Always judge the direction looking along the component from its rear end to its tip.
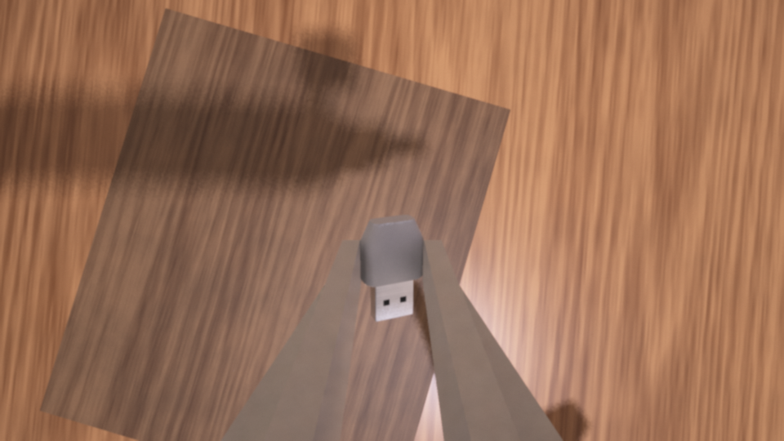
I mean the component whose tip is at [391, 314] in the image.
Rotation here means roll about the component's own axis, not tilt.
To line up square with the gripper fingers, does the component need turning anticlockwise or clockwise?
Clockwise
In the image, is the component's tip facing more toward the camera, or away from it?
Away
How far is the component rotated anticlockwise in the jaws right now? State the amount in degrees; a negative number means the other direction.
+23
